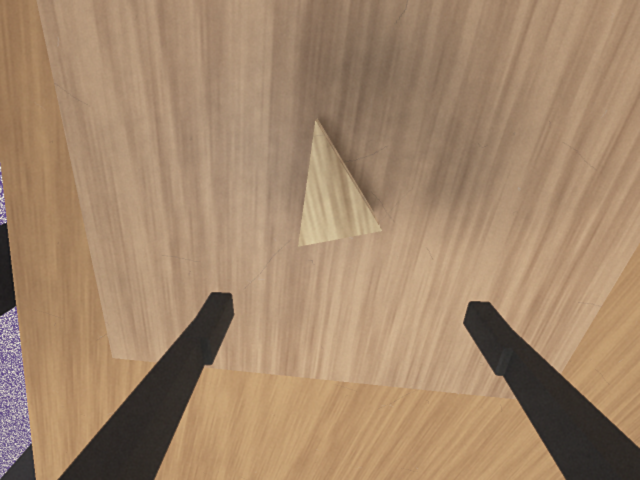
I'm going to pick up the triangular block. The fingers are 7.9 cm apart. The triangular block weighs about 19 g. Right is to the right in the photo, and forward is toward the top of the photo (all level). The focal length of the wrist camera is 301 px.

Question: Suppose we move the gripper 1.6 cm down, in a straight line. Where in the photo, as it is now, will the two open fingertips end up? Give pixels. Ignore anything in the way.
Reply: [245, 280] and [447, 287]

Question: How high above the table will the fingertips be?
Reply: 6.1 cm

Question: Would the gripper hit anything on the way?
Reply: No

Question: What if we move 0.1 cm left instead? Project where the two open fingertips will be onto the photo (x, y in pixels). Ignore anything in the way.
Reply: [229, 304] and [460, 312]

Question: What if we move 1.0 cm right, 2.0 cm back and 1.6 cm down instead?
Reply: [273, 322] and [463, 329]

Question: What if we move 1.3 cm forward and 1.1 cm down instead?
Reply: [238, 254] and [458, 261]

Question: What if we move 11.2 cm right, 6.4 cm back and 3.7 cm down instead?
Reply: [476, 365] and [625, 370]

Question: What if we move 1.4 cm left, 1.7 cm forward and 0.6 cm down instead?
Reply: [192, 250] and [425, 258]

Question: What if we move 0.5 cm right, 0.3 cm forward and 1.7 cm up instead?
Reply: [233, 332] and [509, 342]

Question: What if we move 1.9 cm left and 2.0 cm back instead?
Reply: [188, 349] and [401, 356]
